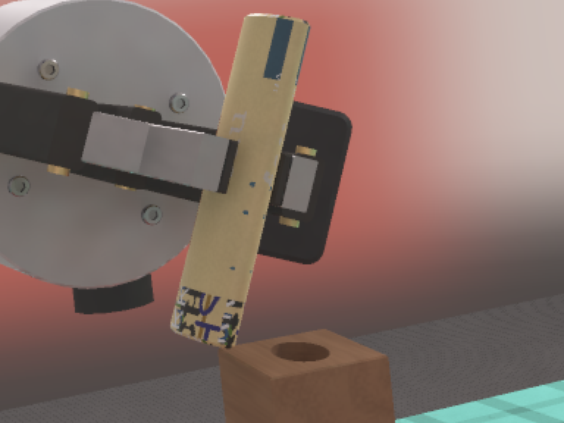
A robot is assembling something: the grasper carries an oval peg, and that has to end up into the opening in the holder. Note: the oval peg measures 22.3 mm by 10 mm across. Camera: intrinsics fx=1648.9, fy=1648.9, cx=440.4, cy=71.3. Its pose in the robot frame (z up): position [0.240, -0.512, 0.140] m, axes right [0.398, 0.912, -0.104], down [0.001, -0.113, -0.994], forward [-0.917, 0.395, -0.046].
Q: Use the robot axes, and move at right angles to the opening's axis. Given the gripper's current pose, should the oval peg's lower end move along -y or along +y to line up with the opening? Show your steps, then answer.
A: Move right ≈ 19.1 mm, along [0.27, 0.96, 0.00]
Move farther from the camera ≈ 6.3 mm, along [-0.96, 0.27, 0.00]
y: 19.1 × 0.96 + 6.3 × 0.27 = 20.0 mm
Answer: +y
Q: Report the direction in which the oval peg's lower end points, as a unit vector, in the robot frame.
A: [0.01, -0.35, -0.94]
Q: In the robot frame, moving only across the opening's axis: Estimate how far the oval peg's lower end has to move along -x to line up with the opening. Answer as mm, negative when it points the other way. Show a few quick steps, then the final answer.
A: Move right ≈ 19.1 mm, along [0.27, 0.96, 0.00]
Move farther from the camera ≈ 6.3 mm, along [-0.96, 0.27, 0.00]
x: 19.1 × 0.27 + 6.3 × -0.96 = -0.9 mm
Answer: 0.9
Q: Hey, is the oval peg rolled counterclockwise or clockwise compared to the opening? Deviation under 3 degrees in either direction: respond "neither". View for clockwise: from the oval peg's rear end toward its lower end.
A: counterclockwise
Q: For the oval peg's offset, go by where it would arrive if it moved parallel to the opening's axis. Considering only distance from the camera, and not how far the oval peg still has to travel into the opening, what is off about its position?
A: It is too close to the camera
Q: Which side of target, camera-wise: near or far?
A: Near.
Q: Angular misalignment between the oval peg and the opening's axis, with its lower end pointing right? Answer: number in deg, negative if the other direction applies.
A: -20
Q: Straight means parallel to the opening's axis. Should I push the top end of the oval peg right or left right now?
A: Left
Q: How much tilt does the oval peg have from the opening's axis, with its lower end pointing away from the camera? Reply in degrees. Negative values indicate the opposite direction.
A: -6
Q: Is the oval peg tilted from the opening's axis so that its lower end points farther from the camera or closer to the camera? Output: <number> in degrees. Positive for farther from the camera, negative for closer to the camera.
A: -6
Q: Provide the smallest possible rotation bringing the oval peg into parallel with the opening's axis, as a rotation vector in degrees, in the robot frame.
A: [21, 0, 0]
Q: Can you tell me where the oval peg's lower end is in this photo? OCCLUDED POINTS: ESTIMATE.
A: [201, 338]
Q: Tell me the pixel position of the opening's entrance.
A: [299, 351]
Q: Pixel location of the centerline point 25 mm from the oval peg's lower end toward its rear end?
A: [230, 214]
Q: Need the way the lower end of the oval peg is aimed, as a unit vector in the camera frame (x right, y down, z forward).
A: [-0.22, 0.97, -0.10]
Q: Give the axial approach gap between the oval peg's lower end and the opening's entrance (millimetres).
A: 6.4
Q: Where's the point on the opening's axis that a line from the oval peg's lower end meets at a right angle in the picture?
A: [296, 320]
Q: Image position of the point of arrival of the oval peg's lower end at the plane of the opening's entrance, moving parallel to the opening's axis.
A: [204, 370]
